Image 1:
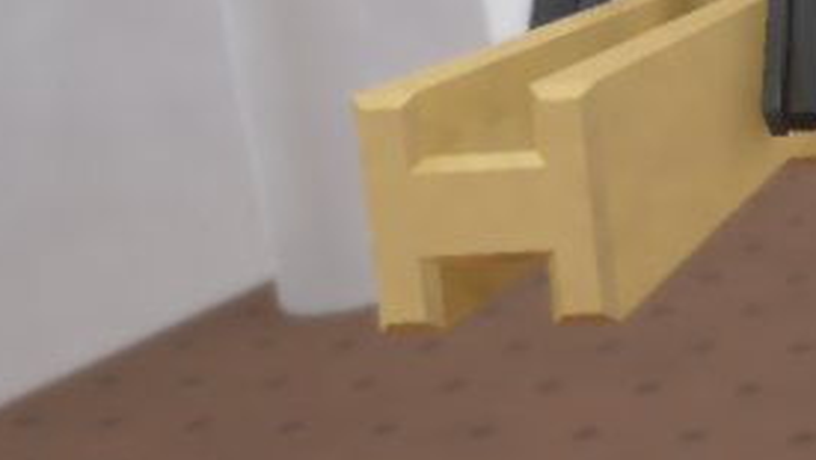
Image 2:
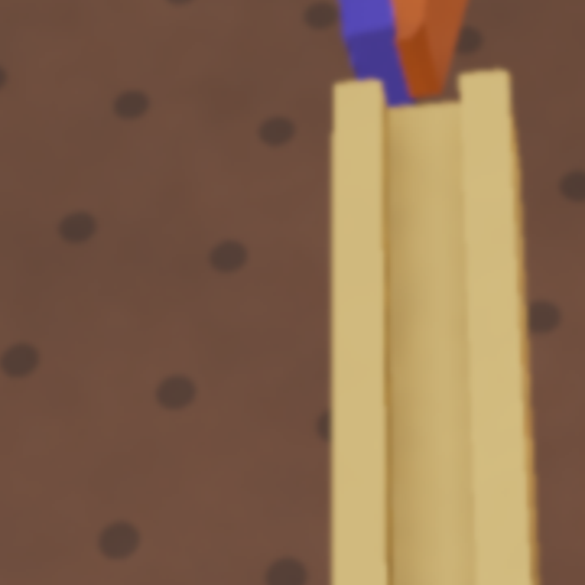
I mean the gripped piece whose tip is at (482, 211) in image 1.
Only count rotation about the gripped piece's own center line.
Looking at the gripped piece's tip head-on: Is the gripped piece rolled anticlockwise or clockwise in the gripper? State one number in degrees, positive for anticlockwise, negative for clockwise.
-3
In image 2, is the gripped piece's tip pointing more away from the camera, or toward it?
Away
